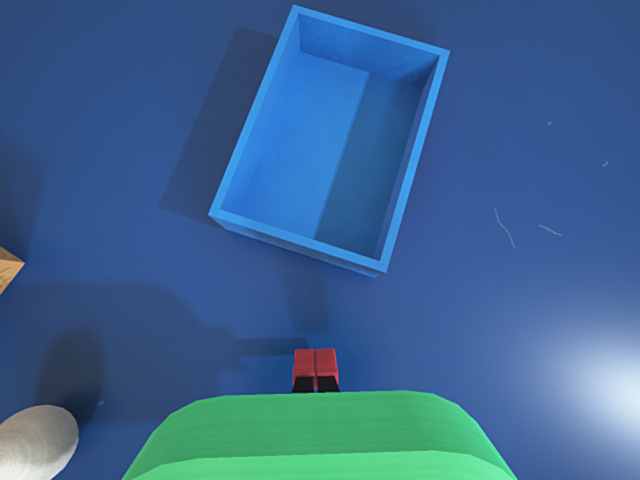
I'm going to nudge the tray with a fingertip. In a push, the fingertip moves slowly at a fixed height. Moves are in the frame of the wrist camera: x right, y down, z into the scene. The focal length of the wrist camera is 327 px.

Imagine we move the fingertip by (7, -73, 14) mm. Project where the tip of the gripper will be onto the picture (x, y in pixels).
(329, 203)

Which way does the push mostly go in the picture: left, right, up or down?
up

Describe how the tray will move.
It slides along with almost no turn.
